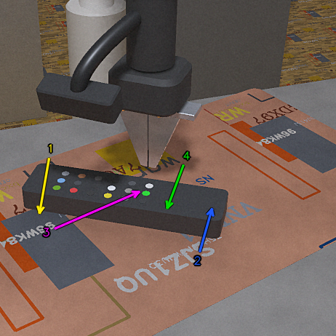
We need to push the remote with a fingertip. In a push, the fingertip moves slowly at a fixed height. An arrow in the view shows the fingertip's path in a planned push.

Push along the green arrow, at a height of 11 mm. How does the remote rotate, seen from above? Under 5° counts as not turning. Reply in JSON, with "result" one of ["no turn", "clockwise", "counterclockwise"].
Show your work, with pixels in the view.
The push goes from [183, 165] to [167, 207].
In the view, it goes mostly down.
The center of mass is at [124, 198].
The push's line passes right of the center of mass.
Pushing down, right of the center of mass, turns it clockwise.
Answer: {"result": "clockwise"}
